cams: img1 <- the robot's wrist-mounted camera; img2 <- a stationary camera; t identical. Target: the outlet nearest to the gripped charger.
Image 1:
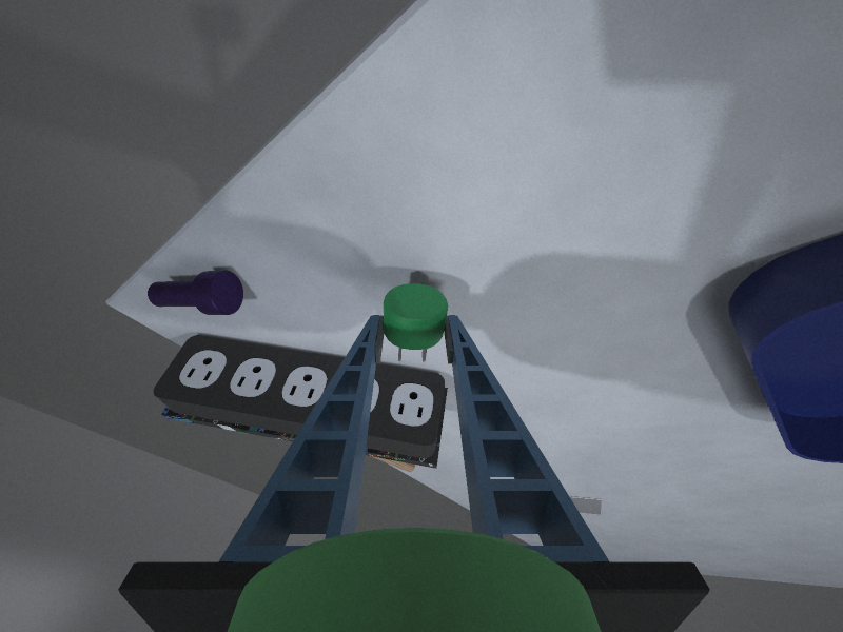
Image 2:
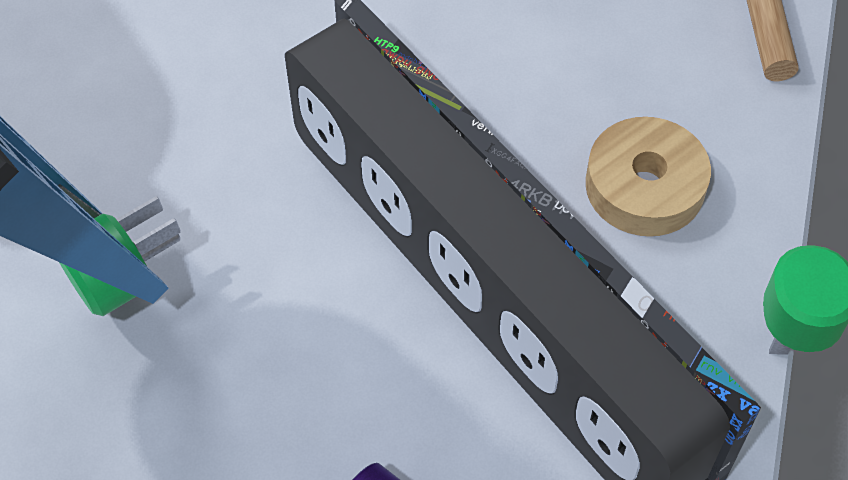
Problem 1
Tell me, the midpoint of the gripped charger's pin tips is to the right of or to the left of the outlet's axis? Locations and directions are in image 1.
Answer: left
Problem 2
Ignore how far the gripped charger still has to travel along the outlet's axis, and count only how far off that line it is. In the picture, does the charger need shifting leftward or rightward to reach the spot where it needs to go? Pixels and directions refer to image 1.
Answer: It needs shifting rightward.
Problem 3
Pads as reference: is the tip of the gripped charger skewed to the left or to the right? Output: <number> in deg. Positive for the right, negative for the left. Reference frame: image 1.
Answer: -3
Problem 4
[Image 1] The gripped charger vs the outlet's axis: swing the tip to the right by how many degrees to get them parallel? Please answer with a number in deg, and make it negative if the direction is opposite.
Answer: 2
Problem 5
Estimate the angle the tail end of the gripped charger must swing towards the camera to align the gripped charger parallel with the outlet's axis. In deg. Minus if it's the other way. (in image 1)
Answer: 1
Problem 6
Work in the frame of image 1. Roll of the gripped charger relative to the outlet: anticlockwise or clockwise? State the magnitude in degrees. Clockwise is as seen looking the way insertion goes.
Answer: 10° anticlockwise
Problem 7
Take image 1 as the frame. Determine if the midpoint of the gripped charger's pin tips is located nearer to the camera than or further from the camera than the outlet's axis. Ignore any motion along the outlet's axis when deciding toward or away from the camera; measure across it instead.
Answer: further
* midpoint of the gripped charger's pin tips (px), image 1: [411, 348]
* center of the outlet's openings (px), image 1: [412, 403]
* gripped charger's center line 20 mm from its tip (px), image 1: [413, 325]
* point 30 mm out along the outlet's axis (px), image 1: [412, 381]
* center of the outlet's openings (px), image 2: [321, 126]
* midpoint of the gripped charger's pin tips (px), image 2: [173, 223]
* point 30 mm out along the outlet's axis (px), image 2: [251, 169]
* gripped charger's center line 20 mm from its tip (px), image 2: [121, 253]
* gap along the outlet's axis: 62.8 mm
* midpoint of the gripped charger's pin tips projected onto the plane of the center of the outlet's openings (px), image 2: [323, 130]
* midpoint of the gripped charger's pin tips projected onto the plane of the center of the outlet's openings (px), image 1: [410, 401]
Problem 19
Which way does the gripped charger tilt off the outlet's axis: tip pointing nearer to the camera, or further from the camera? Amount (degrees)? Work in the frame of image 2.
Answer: 2° nearer
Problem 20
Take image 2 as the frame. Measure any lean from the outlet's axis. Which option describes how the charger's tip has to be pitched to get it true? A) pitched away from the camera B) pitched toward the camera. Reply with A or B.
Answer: A
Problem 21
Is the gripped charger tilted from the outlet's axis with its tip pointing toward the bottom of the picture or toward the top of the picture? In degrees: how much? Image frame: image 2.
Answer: 1° down
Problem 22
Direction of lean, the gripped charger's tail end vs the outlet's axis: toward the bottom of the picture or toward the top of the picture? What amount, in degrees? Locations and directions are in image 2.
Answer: 1° up
